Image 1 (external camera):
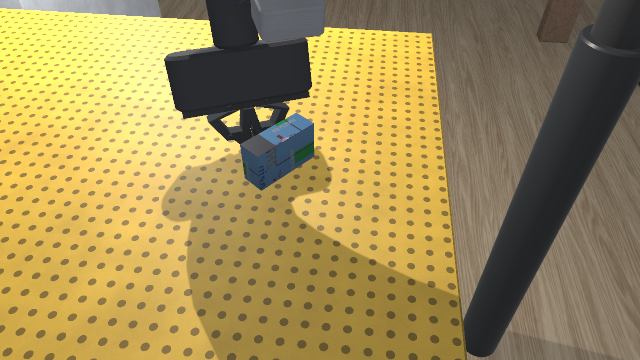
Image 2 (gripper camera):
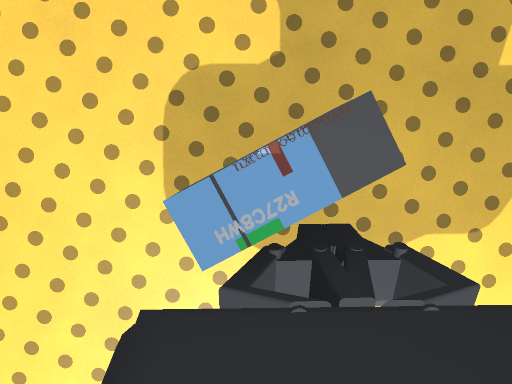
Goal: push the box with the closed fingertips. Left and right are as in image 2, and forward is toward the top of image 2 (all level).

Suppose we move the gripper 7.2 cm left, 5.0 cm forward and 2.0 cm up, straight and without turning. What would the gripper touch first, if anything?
The box

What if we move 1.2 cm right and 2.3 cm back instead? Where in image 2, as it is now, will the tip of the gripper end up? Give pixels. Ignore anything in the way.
(351, 300)
